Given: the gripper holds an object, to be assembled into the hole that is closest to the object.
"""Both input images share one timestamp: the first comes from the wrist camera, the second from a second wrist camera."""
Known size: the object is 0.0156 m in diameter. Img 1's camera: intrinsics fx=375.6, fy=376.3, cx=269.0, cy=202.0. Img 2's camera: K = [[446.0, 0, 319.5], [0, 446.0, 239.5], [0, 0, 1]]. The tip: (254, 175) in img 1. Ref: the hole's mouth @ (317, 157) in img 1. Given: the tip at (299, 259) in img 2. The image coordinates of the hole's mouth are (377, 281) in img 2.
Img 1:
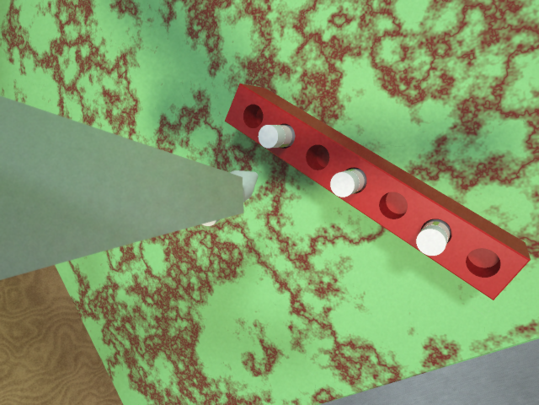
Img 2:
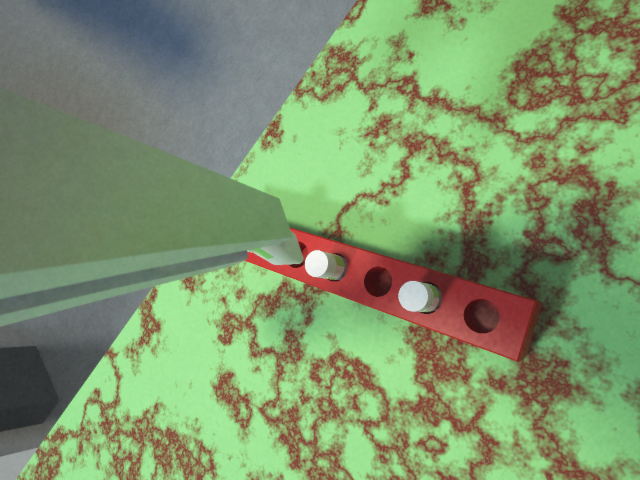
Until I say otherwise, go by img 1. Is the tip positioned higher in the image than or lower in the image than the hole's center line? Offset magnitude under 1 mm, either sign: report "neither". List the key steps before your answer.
Tip at (254, 175), hole at (317, 157)
Gap along the axis ≈ 84.2 mm
Pushed straight in, it lands at (318, 163)
Its miss has a component of 6.1 px toward the bottom of the picture
Scale that way ≈ 1.42 px/mm
Offset = 6.1 / 1.42 = 4.3 mm
Answer: lower
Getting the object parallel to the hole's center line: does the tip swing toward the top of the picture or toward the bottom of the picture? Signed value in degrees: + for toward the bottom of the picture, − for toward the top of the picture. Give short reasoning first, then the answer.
Tip at (254, 175)
10 mm back along its center line: (244, 182)
If it were straight, that would be at (244, 177)
The difference has a component of 5.1 px toward the bottom of the picture
At about 2.03 px/mm, that's 5.1 / 2.03 = 2.5 mm
Its rear end leans asin(2.5 / 10) = 14° that way, so its tip points toward the top of the picture
Answer: 14
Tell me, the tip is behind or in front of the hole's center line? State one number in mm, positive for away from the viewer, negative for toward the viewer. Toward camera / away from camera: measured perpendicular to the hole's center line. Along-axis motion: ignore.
-0.1
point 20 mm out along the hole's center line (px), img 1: (305, 159)
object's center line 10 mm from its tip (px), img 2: (286, 251)
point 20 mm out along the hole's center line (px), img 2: (363, 279)
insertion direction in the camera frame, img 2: [0.50, 0.15, 0.85]
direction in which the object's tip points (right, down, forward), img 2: [0.50, 0.40, 0.77]
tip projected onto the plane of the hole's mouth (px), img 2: (375, 275)
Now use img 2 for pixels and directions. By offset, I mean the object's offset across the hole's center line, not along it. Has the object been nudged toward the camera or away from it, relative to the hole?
Away from it
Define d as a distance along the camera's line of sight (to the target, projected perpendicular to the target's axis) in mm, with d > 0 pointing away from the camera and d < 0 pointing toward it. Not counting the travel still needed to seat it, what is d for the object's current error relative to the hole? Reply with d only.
2.4
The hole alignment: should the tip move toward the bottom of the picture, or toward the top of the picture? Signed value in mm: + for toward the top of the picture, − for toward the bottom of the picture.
-3.6
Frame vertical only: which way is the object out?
Toward the top
